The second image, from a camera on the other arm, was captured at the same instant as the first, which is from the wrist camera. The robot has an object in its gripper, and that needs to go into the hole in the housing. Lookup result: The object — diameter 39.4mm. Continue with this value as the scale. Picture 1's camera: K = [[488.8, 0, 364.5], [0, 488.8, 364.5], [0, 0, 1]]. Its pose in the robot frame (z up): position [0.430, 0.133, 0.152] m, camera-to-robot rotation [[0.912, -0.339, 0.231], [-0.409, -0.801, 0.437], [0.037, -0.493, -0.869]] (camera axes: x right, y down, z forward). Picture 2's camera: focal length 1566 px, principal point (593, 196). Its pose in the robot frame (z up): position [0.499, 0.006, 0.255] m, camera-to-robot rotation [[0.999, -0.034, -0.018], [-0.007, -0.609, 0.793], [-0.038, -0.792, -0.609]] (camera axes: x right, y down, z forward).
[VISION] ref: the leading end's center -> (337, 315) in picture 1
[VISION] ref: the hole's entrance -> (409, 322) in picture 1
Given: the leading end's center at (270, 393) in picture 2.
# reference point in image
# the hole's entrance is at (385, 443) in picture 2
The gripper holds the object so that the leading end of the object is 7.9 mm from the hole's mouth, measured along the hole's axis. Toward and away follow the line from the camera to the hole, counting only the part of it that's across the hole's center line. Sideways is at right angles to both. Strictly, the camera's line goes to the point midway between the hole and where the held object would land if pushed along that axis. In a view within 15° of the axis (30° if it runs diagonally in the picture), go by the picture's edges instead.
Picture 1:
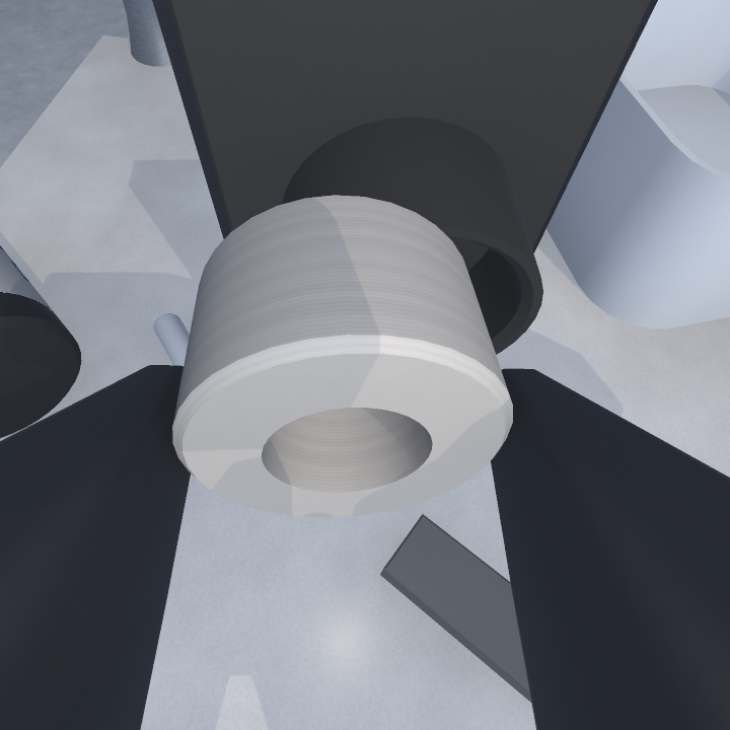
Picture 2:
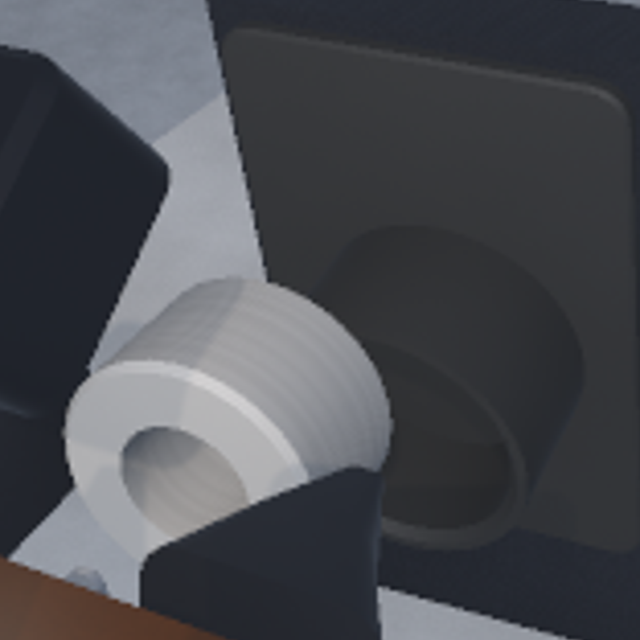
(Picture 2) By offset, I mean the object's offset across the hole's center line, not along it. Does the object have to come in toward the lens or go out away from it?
out

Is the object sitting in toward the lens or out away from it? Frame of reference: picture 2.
in

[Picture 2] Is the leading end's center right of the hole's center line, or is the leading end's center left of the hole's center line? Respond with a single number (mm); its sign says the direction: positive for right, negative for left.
-19

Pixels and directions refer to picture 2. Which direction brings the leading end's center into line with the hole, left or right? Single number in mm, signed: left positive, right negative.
-19

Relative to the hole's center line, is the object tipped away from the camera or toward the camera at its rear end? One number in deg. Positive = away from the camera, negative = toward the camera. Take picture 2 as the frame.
-9

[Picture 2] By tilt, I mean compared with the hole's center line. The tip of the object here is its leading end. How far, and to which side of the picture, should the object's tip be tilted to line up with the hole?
4° to the left
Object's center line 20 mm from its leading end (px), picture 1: (346, 431)
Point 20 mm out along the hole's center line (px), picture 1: (423, 424)
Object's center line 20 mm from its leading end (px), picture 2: (197, 474)
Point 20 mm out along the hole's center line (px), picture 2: (325, 540)
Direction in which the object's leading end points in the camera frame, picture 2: [0.33, -0.45, 0.83]
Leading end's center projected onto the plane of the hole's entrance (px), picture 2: (295, 358)
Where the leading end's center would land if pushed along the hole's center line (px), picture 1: (335, 273)

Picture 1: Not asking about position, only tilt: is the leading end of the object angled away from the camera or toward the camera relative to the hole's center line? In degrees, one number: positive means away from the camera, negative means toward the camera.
9
